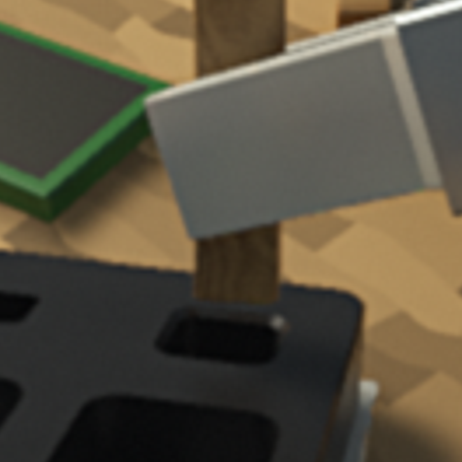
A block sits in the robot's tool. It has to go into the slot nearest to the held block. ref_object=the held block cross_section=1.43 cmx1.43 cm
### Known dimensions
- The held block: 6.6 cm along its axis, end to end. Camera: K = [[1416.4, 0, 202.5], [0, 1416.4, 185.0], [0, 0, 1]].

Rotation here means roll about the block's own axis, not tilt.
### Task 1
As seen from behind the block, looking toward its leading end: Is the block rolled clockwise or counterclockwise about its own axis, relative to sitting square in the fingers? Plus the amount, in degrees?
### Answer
23 deg counterclockwise
